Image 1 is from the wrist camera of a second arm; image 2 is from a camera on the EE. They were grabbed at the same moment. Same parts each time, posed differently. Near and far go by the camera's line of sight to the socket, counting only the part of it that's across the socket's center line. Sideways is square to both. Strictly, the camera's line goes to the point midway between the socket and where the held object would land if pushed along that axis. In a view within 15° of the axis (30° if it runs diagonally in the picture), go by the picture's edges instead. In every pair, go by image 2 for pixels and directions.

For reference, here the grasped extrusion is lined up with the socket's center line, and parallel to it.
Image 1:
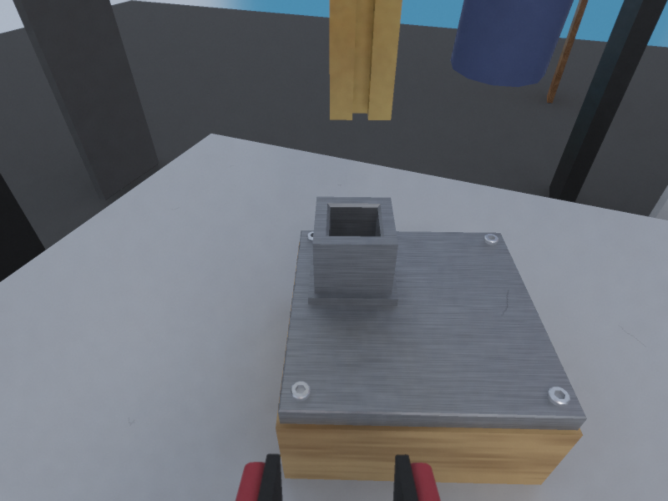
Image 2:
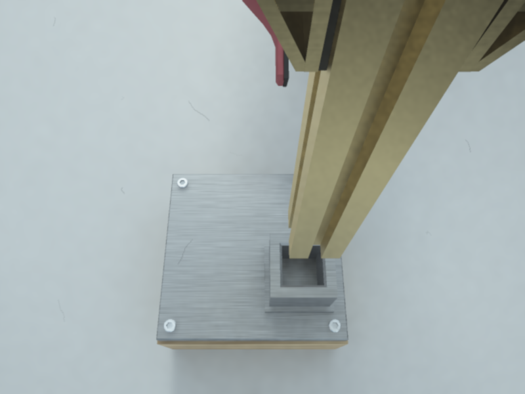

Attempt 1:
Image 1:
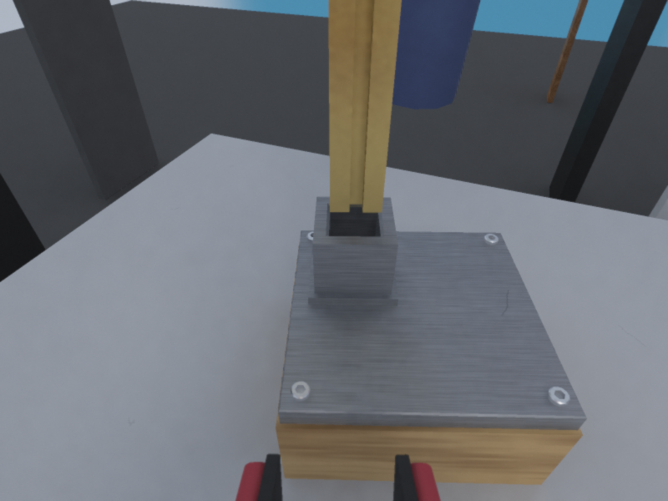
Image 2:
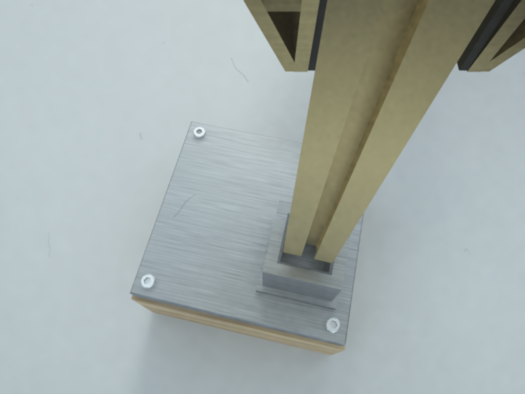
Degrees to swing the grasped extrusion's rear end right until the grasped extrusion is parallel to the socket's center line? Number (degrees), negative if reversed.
0
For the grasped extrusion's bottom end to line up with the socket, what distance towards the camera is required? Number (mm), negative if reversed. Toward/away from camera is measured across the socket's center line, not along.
0.2
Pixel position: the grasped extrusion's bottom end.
(312, 234)
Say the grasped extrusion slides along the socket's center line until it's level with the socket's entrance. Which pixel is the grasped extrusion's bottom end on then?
(309, 242)
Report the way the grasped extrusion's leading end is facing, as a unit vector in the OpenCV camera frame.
[0.00, 0.41, 0.91]

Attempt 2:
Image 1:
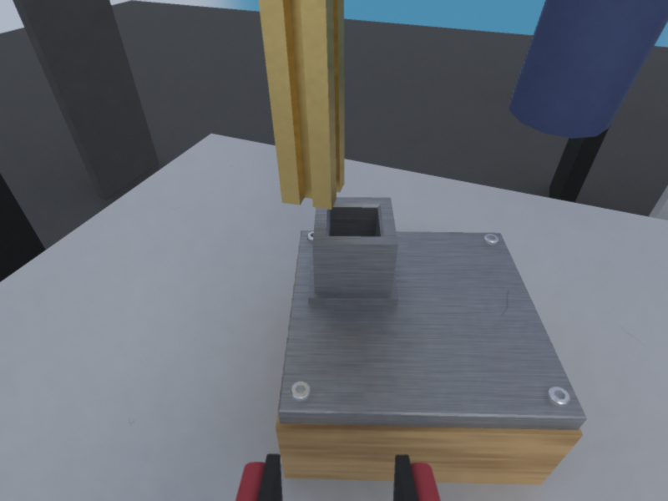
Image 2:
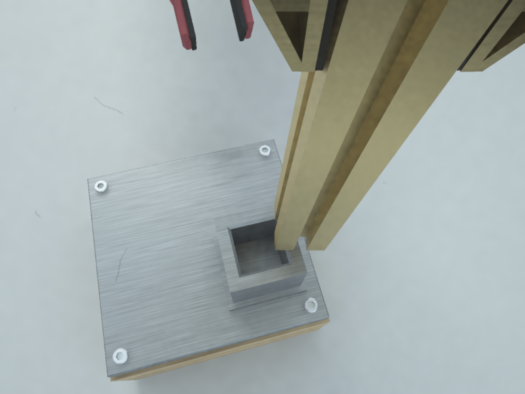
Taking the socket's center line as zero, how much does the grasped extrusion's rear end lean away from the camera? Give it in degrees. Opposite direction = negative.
-1
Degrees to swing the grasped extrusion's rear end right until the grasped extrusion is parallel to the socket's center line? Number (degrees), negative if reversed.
-2
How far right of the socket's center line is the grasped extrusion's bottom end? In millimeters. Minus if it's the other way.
11.3
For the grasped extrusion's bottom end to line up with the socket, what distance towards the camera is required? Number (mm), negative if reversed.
5.3
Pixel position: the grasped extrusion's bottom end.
(298, 226)
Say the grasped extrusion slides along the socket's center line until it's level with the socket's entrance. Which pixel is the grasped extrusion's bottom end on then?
(295, 236)
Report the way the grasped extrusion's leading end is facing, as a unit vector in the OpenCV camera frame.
[-0.05, 0.38, 0.92]

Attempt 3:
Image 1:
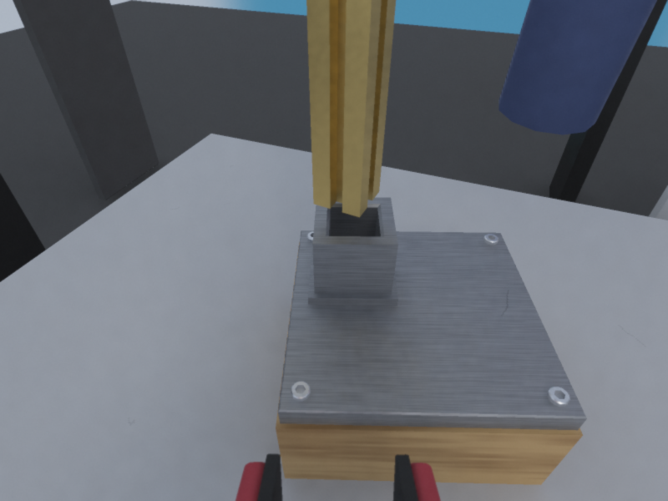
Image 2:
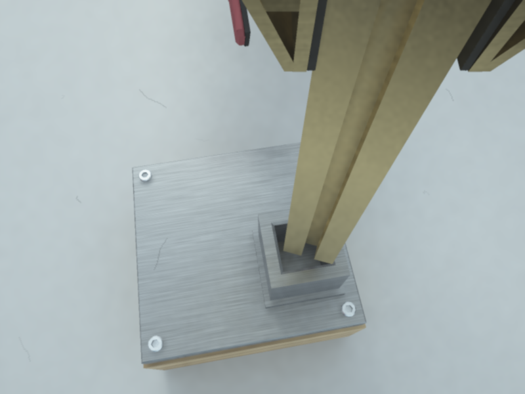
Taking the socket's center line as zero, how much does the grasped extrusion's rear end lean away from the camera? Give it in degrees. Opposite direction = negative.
0
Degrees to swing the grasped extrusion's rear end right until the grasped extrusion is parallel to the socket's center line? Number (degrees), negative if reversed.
0
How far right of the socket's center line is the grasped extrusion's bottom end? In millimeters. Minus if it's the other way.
2.3
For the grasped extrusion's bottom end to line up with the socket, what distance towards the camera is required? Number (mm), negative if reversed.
1.2
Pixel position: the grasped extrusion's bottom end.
(313, 234)
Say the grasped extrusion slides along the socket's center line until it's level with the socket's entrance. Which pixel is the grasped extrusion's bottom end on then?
(310, 242)
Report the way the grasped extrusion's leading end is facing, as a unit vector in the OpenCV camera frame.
[0.00, 0.41, 0.91]

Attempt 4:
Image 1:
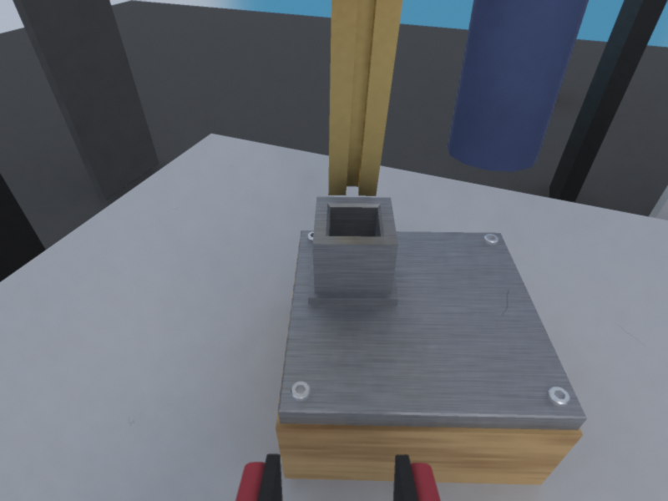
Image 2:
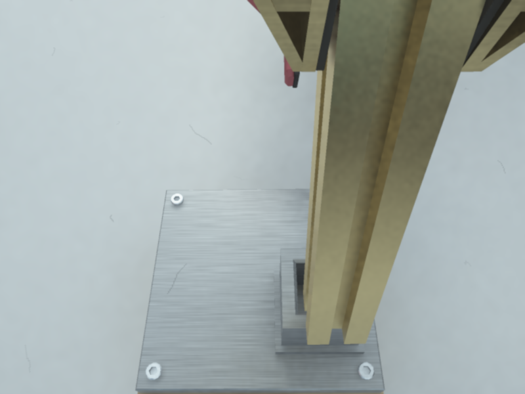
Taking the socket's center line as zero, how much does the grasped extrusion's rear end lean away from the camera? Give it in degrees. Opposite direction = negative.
9
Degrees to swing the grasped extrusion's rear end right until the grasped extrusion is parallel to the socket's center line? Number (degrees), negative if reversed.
5
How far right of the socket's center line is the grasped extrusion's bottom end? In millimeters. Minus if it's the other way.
5.4
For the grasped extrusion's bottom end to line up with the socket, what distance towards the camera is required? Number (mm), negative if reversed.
-10.3
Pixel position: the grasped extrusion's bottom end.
(332, 317)
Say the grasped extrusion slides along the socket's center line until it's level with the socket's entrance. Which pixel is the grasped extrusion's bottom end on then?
(329, 324)
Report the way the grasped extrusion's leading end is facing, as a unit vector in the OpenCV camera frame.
[0.04, 0.68, 0.73]
